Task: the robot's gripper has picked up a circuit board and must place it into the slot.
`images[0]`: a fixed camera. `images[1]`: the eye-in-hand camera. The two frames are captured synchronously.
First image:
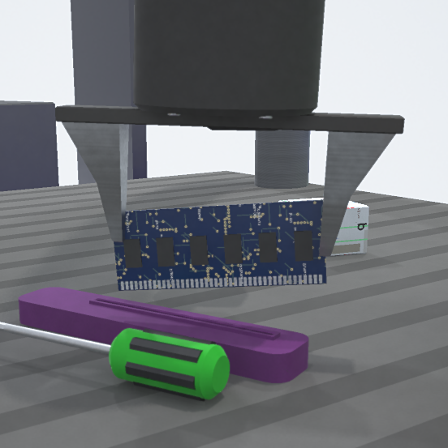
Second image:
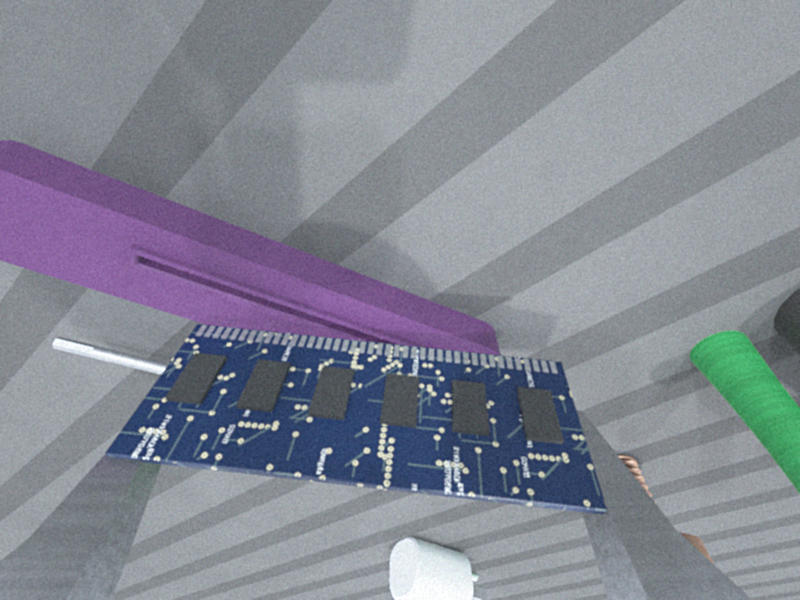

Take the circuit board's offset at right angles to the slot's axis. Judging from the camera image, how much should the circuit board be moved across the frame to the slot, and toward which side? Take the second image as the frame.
16.1 mm toward the left
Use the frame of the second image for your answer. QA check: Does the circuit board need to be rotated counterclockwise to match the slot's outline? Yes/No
No
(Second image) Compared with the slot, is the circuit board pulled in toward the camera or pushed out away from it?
Pulled in
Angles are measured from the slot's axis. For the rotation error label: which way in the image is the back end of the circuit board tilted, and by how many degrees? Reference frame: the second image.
Left, 4.6°
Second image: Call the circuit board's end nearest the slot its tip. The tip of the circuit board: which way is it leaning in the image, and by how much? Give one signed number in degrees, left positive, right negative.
-4.6°
